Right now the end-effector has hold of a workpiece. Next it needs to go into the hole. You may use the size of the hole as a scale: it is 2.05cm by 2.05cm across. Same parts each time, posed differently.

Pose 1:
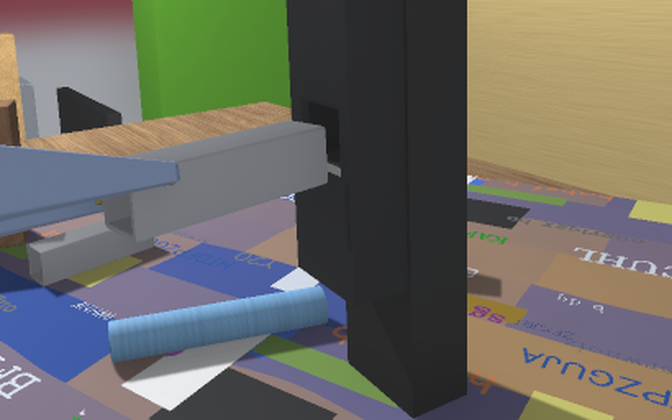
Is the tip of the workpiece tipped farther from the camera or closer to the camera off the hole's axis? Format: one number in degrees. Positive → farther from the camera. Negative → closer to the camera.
10

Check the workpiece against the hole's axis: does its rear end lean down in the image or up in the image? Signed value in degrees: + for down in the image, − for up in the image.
3

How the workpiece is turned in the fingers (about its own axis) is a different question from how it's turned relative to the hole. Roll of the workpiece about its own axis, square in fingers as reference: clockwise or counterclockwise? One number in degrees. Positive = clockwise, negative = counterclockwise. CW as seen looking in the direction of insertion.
24

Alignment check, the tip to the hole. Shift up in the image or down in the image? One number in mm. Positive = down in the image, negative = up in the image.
-4.7
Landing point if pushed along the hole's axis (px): [319, 148]
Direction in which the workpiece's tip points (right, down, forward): [0.79, -0.14, 0.60]

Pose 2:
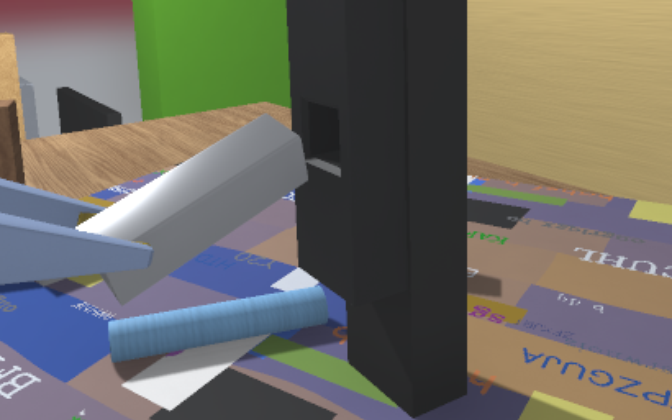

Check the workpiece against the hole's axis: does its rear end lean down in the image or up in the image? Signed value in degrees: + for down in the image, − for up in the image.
20

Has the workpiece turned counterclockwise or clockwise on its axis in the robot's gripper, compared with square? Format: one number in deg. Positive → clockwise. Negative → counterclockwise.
20

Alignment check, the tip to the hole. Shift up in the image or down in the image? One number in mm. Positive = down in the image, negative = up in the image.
-1.9
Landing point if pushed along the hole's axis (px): [319, 140]
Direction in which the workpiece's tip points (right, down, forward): [0.79, -0.46, 0.40]

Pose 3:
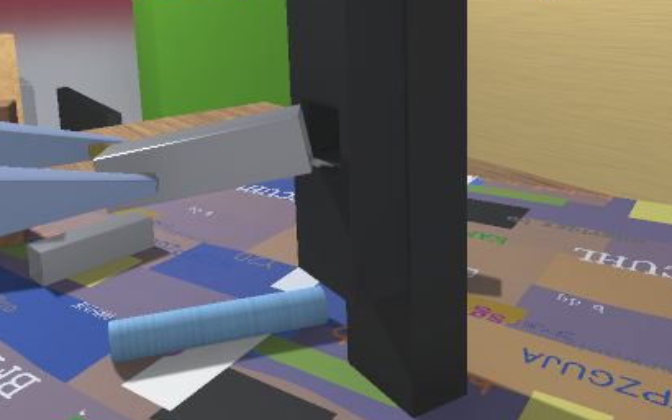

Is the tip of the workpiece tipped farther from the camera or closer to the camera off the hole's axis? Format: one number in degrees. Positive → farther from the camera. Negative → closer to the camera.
-35

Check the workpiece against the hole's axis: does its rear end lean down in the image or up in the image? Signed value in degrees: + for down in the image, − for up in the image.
1

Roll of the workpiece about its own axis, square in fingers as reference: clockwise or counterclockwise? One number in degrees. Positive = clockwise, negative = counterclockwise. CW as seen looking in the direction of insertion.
-16
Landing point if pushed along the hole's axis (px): [323, 134]
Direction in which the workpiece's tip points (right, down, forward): [0.97, -0.21, -0.14]
